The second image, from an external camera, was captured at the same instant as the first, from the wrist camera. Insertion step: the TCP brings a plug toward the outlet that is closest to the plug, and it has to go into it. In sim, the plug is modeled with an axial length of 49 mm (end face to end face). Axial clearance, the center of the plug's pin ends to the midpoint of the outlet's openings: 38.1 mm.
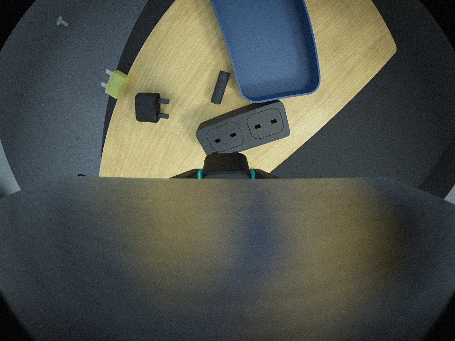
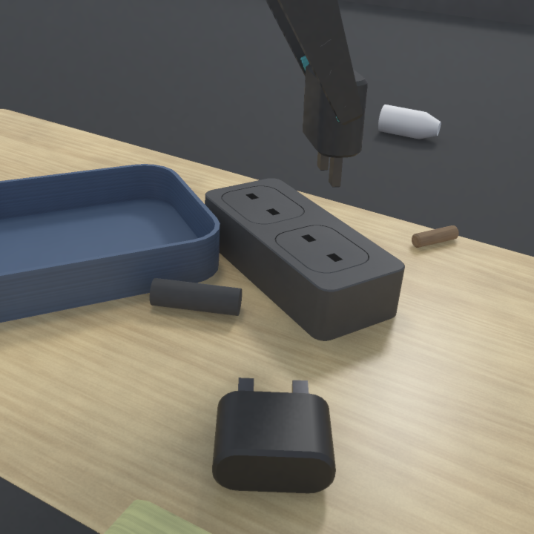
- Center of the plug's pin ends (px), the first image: [225, 152]
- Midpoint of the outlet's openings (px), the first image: [225, 137]
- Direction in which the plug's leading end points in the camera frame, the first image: [-0.04, -0.60, 0.80]
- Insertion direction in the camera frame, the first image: [0.01, -0.62, 0.79]
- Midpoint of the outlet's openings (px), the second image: [321, 247]
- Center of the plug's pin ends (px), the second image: [328, 176]
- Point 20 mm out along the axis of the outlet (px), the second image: [325, 211]
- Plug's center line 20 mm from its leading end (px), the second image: [331, 135]
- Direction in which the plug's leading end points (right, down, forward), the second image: [-0.03, 0.88, 0.47]
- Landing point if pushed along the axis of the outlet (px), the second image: [320, 246]
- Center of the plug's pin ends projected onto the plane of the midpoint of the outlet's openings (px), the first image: [226, 137]
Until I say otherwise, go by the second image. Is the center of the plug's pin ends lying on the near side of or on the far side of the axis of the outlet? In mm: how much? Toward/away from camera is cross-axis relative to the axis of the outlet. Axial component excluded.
Far side, 1 mm
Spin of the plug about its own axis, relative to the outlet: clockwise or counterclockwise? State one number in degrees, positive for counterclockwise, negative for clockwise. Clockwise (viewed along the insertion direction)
-22
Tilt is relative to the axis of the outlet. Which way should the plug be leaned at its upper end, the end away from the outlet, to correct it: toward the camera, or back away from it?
Toward the camera
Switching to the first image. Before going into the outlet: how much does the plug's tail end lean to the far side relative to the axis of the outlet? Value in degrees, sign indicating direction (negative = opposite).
-1
